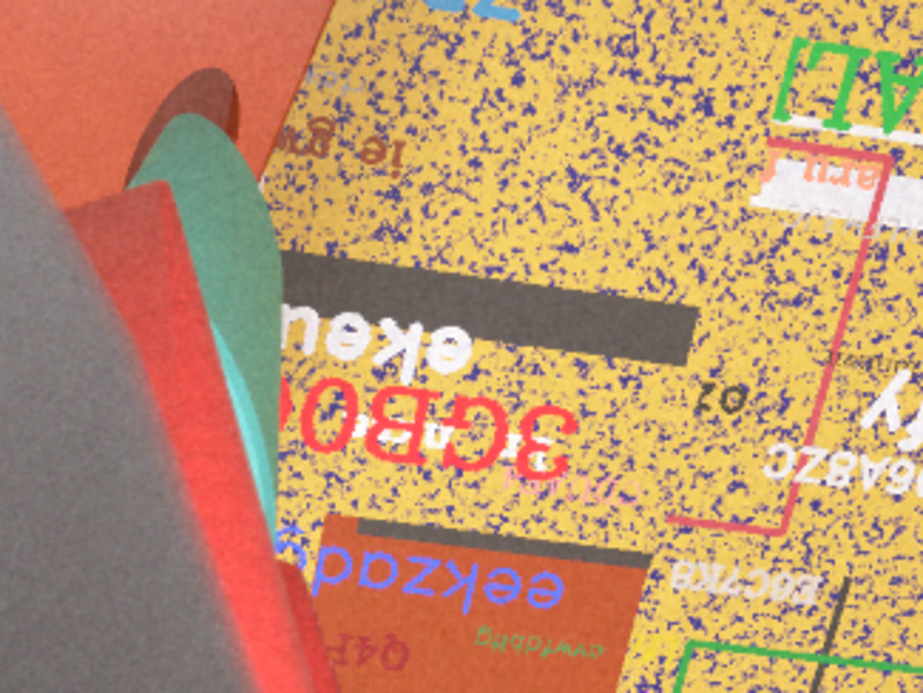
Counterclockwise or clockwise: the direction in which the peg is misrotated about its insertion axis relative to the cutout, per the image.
counterclockwise
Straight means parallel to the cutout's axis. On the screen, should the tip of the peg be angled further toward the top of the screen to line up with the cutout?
Yes
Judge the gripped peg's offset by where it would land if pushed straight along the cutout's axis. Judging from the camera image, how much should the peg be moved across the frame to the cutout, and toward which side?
5 mm toward the left
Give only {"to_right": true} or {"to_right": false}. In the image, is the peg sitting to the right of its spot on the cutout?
{"to_right": true}
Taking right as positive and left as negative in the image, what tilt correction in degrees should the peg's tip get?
-4°
